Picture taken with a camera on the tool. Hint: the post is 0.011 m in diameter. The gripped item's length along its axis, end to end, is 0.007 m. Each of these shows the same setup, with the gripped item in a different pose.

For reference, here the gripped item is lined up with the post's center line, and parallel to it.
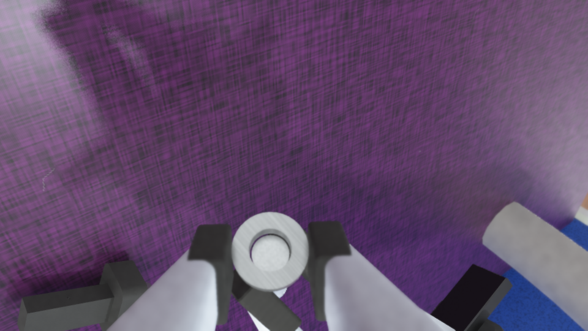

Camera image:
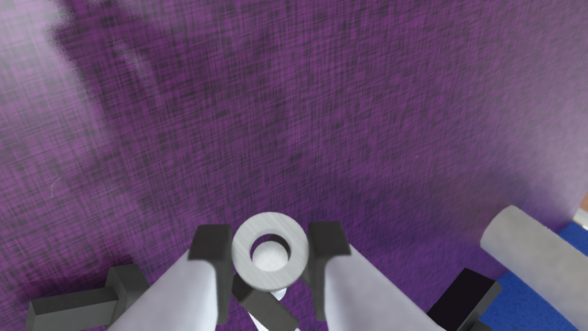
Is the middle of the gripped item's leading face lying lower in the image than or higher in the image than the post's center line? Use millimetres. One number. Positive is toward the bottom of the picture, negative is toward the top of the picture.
0.1
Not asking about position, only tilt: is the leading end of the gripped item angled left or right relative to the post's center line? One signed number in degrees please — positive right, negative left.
0
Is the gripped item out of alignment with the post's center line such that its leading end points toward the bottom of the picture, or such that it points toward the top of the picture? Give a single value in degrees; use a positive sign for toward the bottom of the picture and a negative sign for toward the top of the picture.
0
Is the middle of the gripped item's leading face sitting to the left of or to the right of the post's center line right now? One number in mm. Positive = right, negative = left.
0.2
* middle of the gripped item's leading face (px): x=270, y=253
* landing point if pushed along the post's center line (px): x=270, y=259
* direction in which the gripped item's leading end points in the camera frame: [-0.04, 0.34, 0.94]
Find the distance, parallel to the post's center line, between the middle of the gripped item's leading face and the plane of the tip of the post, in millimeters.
Hard to tell from nearly end-on: roughly 7 to 24 mm. A side view would help.

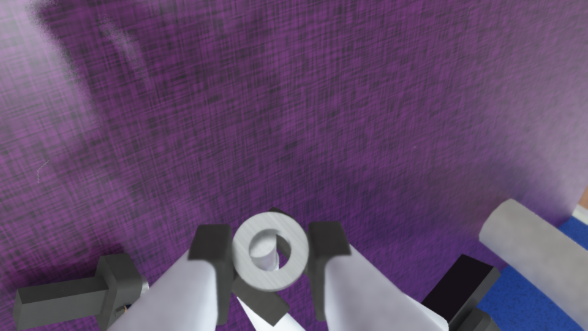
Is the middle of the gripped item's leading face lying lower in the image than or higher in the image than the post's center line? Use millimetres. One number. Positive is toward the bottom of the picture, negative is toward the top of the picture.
4.6
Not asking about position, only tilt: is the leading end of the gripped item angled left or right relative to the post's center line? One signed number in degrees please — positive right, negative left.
1
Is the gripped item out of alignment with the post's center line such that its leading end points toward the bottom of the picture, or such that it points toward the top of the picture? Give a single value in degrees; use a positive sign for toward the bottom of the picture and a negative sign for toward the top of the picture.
0
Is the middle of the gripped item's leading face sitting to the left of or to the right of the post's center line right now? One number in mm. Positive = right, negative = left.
3.9
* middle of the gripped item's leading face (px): x=270, y=253
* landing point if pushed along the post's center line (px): x=270, y=254
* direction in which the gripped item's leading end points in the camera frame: [-0.01, 0.34, 0.94]
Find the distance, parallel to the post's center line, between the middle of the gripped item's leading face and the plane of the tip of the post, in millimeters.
Hard to tell from nearly end-on: roughly 0 to 14 mm. A side view would help.

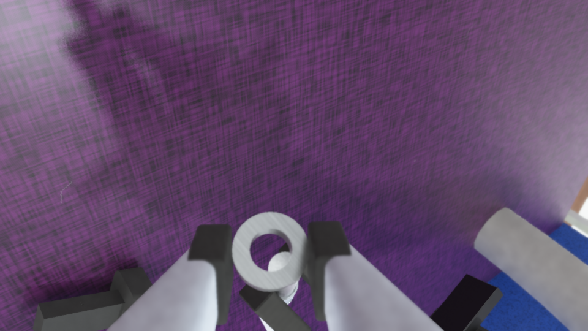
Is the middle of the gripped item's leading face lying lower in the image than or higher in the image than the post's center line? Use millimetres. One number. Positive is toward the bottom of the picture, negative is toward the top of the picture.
-2.0
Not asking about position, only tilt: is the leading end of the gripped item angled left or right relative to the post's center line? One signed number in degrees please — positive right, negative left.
-3
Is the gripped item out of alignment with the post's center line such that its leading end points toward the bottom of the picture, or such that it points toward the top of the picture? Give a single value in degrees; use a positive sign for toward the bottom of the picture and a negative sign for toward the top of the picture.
0
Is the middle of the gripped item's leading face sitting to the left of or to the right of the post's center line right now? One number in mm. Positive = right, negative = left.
-5.2
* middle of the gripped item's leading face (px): x=269, y=253
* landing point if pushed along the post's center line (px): x=269, y=262
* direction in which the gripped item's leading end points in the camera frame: [-0.11, 0.34, 0.93]
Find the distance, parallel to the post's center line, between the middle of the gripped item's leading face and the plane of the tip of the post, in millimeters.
Hard to tell from nearly end-on: roughly 14 to 31 mm. A side view would help.

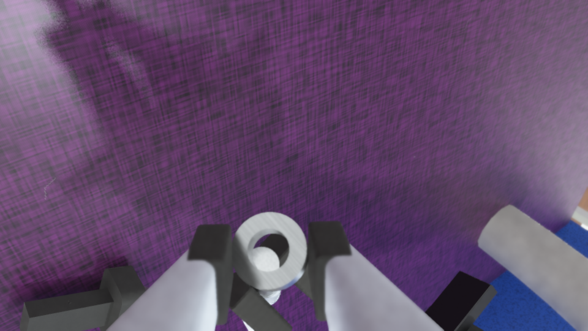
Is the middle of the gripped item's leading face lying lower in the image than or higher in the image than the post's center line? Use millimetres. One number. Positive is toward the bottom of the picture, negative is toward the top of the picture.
-1.8
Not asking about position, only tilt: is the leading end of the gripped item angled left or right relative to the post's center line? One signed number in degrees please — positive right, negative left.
10
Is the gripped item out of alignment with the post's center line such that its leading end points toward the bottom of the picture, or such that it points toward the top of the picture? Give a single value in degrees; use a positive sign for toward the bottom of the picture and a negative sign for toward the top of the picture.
0
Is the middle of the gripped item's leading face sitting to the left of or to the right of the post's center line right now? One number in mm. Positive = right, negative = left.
3.4
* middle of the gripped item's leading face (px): x=272, y=253
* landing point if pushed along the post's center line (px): x=272, y=258
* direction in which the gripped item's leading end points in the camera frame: [0.14, 0.33, 0.93]
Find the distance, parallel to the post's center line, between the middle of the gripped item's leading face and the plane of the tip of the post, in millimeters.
Hard to tell from nearly end-on: roughly 7 to 23 mm. A side view would help.
